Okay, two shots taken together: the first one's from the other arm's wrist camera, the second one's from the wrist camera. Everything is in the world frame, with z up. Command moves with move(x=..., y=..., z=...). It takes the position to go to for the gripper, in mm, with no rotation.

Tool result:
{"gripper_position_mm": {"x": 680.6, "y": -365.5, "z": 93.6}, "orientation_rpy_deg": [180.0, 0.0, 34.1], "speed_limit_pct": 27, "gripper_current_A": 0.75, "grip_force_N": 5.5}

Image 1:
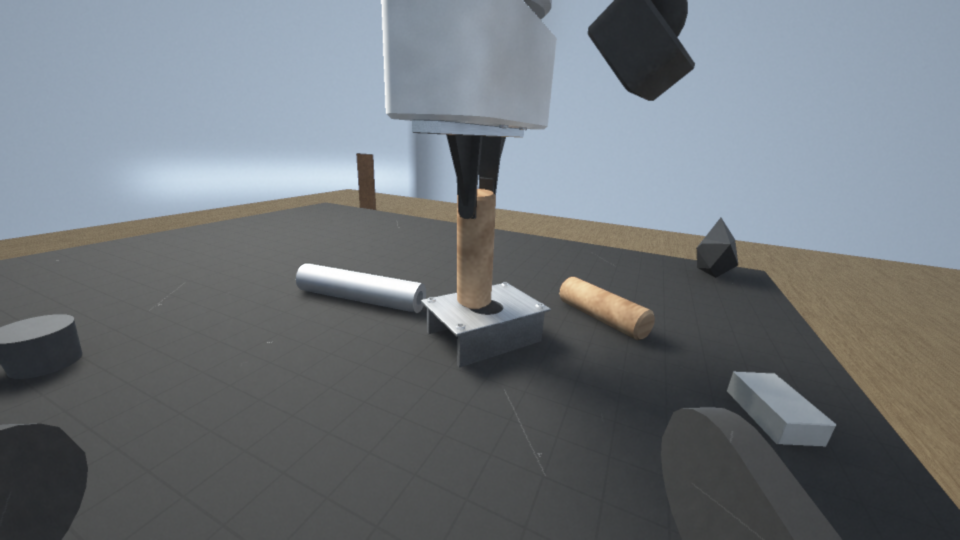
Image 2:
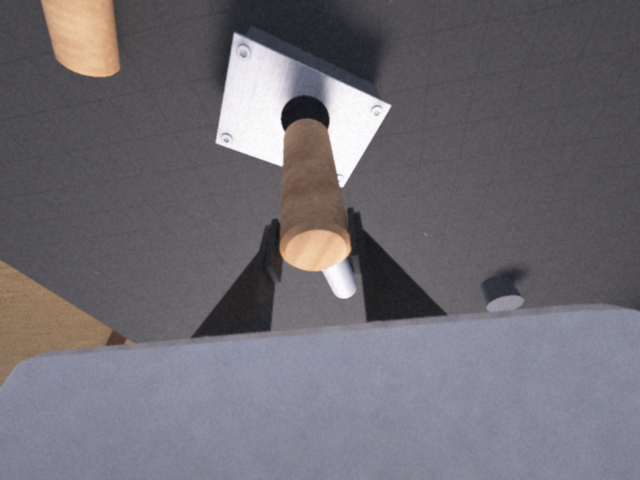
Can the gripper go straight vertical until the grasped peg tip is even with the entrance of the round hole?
move(x=680.6, y=-365.5, z=92.3)
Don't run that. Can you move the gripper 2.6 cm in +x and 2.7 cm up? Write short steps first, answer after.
Now at {"x": 680.6, "y": -365.5, "z": 93.6}
Move by {"x": 26.0, "y": 0.0, "z": 27.0}
x: 680.6 + 26.0 = 706.6
y: -365.5 + 0.0 = -365.5
z: 93.6 + 27.0 = 120.6
Answer: move(x=706.6, y=-365.5, z=120.6)
